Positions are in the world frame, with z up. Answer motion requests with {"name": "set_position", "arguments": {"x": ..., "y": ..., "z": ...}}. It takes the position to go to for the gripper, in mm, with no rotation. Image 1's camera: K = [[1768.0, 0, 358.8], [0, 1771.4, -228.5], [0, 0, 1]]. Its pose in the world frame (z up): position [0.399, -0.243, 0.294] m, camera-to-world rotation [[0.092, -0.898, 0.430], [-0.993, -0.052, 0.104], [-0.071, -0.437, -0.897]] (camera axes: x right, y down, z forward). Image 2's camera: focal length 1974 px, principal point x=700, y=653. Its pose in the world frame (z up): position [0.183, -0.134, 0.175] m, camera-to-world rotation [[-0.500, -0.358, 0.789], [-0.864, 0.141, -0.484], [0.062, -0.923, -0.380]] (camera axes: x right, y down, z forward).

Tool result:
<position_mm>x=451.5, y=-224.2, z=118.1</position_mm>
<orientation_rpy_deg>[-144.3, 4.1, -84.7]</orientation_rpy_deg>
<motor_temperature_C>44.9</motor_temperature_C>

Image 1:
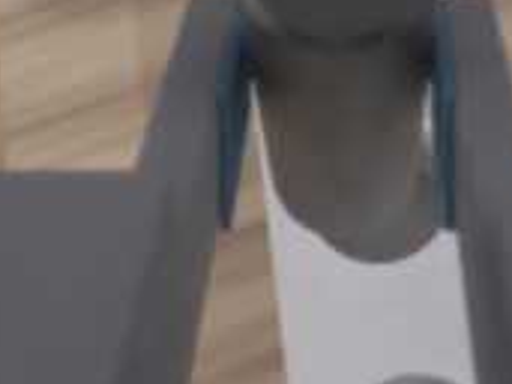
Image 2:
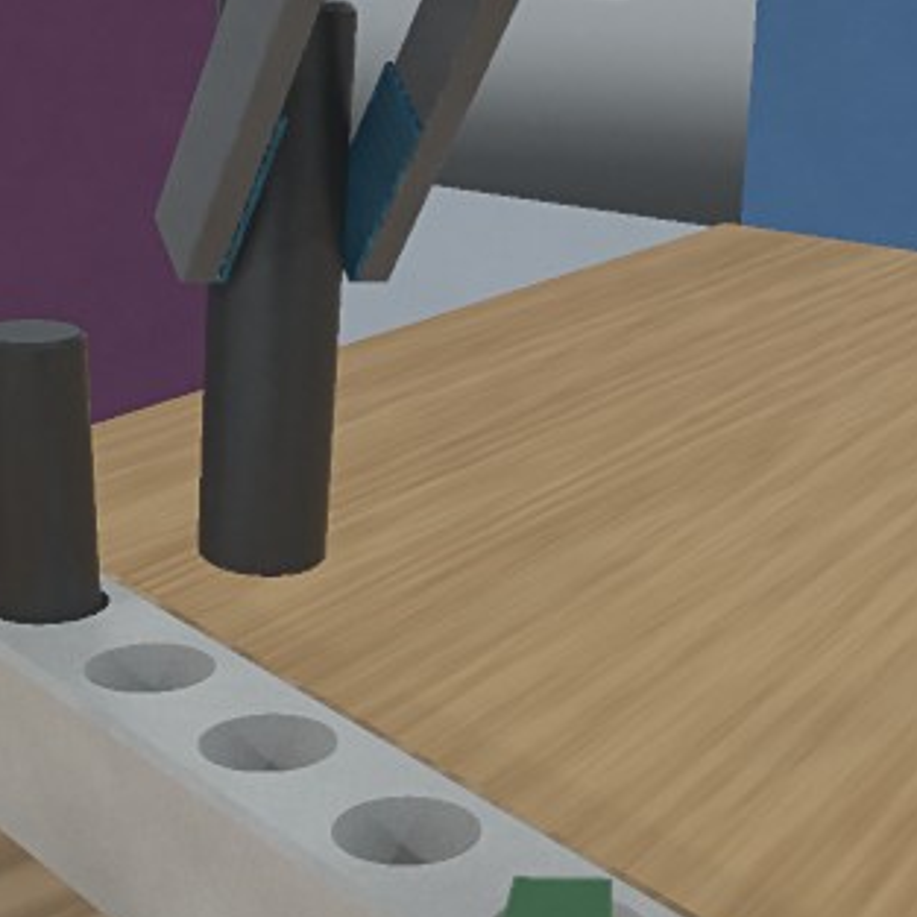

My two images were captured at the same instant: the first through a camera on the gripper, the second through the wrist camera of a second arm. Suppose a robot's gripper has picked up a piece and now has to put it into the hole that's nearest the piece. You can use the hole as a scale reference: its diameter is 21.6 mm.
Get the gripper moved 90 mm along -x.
{"name": "set_position", "arguments": {"x": 361.5, "y": -224.2, "z": 118.1}}
